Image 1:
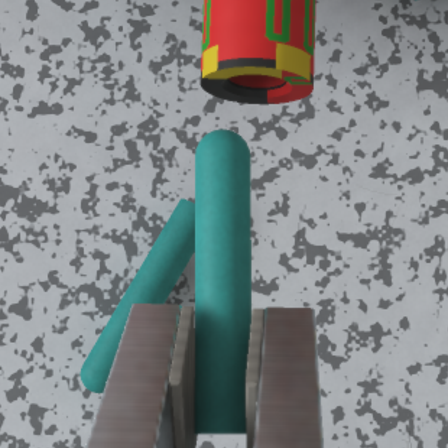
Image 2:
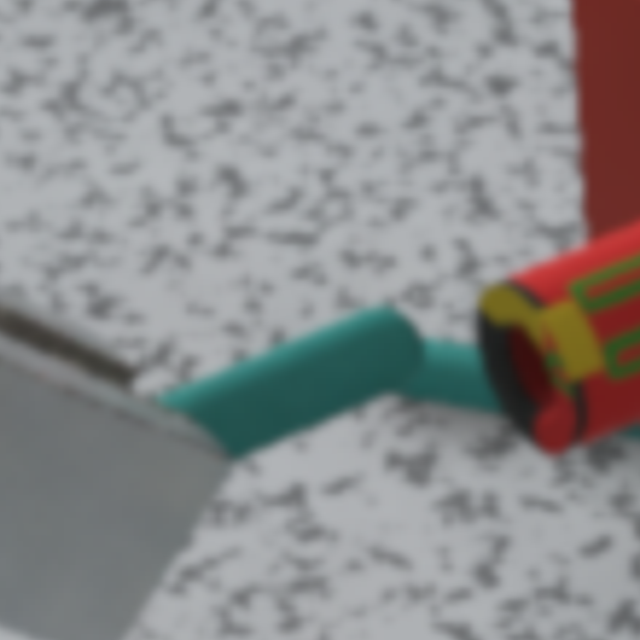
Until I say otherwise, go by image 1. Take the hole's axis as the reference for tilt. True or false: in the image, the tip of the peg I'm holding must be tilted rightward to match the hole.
True
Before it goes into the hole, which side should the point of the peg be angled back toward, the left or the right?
It should be angled back toward the right.
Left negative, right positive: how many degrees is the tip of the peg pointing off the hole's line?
-2°
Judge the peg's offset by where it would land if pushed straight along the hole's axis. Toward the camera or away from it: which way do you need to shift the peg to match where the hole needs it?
Away
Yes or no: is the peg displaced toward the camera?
Yes
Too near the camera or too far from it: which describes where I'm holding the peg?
Too near the camera.
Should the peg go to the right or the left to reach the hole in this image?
The right
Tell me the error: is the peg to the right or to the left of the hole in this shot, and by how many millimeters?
To the left, 4.4 millimeters
